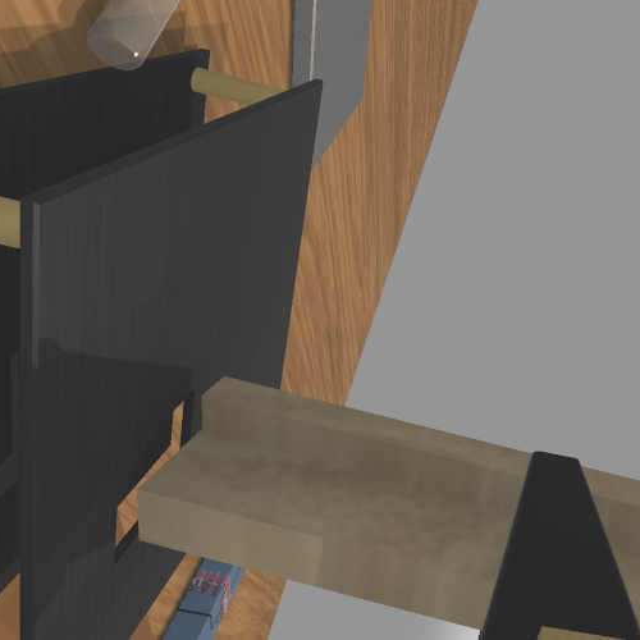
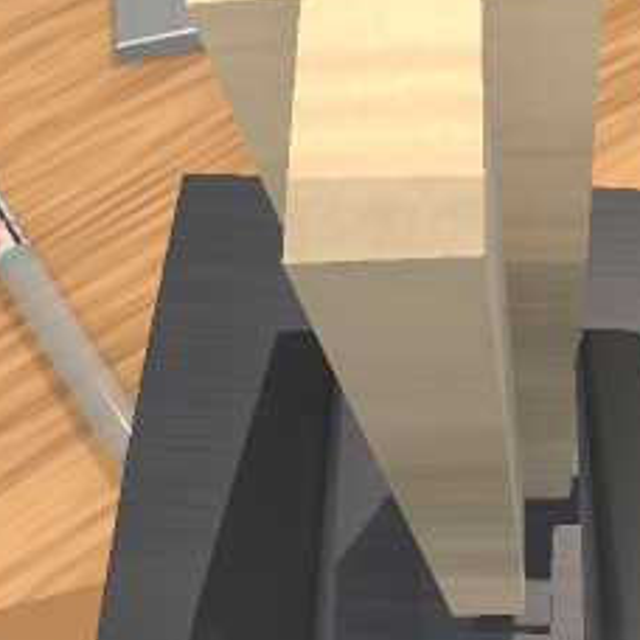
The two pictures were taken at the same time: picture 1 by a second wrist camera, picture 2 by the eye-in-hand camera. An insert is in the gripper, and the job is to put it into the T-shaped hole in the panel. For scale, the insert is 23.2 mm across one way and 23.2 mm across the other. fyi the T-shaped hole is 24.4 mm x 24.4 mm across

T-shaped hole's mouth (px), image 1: (155, 487)
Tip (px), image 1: (184, 470)
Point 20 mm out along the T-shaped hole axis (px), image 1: (278, 512)
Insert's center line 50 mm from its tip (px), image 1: (477, 545)
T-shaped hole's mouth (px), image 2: (513, 551)
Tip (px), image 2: (488, 533)
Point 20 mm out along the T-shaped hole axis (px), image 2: (520, 497)
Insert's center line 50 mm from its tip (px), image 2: (465, 426)
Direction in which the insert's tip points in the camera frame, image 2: [0.07, 0.34, 0.94]
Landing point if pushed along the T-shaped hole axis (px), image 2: (487, 543)
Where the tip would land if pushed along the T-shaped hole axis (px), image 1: (160, 465)

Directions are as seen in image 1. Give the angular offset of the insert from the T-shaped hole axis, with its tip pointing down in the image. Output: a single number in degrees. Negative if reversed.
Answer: -3

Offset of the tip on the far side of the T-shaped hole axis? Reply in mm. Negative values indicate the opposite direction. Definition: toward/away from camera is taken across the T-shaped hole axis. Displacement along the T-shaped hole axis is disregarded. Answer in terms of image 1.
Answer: -2

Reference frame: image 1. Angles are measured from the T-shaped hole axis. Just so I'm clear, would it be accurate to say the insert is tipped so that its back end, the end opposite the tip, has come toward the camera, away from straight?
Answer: Yes

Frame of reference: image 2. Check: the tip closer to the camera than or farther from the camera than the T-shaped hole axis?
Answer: Farther

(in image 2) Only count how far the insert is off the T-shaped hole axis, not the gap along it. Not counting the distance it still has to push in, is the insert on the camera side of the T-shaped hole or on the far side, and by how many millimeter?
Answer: On the far side, 1 mm.
